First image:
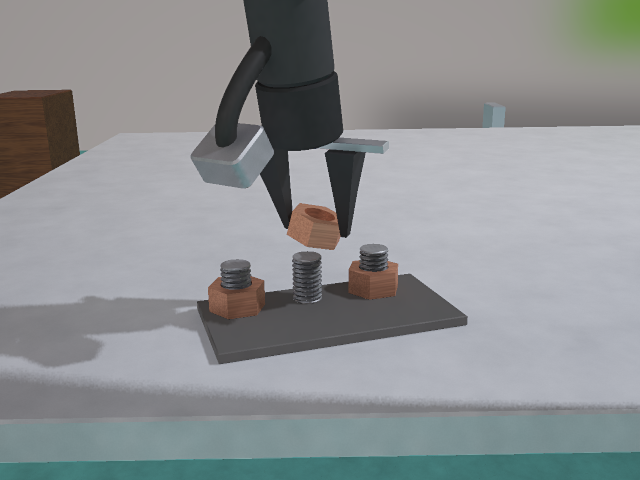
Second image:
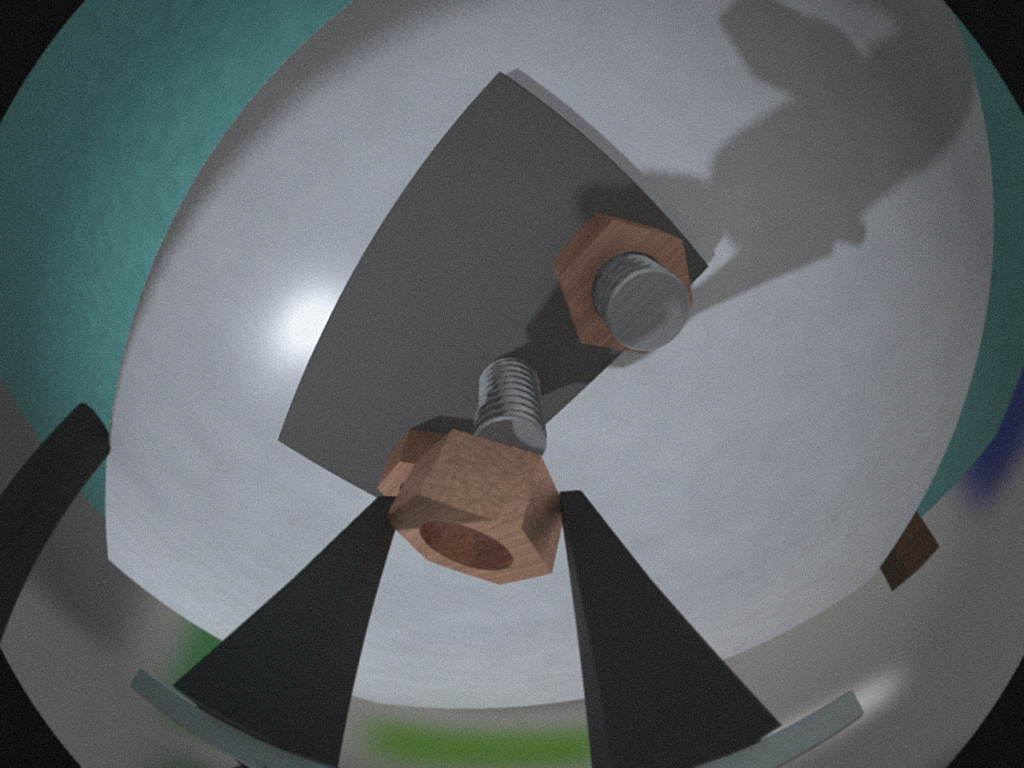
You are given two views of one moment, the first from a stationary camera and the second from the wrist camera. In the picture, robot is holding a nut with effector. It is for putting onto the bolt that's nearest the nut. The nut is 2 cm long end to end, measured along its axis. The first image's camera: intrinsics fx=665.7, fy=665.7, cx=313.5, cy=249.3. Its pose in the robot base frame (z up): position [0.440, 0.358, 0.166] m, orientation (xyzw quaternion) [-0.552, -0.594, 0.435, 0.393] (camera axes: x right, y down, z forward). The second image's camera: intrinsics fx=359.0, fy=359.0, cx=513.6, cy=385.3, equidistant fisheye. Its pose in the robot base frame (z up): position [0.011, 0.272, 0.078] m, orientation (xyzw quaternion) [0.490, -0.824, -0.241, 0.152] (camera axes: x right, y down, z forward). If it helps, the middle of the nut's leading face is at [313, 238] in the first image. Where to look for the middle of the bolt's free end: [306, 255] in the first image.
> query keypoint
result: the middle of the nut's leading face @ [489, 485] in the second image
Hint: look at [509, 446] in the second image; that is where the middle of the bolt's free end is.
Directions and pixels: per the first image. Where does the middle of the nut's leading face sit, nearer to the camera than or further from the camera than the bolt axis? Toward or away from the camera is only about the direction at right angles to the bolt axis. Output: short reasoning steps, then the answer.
The first image: leading end at [313, 238], bolt at [306, 255]
The second image: leading end at [489, 485], bolt at [509, 446]
Let g be the gap along the axis, d the offset away from the first image's camera, and s the offset to the right in the first image
s ≈ 5.2 mm
In the first image it looks 13.5 mm out along the axis: 0.95 g + 0.32 d = 13.5
In the second image it looks -5.8 mm across the axis (right is positive): 0.56 d - 0.83 s = -5.8
Solving: g = 15.1 mm, d = -2.6 mm
=> nearer

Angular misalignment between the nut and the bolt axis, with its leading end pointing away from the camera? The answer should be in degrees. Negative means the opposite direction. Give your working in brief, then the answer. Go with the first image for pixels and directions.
If it were straight, the nut would be seen about 73° from end-on
It's seen about 69° from end-on
Its back end leans 73 - 69 = 4° nearer to the camera, so its leading end points further from the camera
=> 4

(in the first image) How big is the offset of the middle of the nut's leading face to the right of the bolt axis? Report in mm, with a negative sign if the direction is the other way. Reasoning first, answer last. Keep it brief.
Leading end at [313, 238], bolt at [306, 255]
Gap along the axis ≈ 15.1 mm
Pushed straight on, it lands at [313, 256]
Its miss has a component of 6.6 px to the right
Scale that way ≈ 1.27 px/mm
Offset = 6.6 / 1.27 = 5.2 mm
=> 5.2
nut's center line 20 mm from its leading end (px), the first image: [319, 214]
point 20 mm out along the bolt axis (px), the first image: [306, 231]
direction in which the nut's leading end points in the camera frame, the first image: [-0.25, 0.89, 0.37]
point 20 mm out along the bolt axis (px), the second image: [510, 497]
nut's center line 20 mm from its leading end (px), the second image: [465, 547]
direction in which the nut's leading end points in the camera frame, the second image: [0.25, -0.60, 0.76]
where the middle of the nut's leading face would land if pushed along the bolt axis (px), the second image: [491, 448]

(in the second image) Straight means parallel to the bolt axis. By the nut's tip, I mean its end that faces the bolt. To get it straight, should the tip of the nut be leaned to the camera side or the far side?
Lean it 6° to the far side.

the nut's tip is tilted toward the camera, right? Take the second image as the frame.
yes
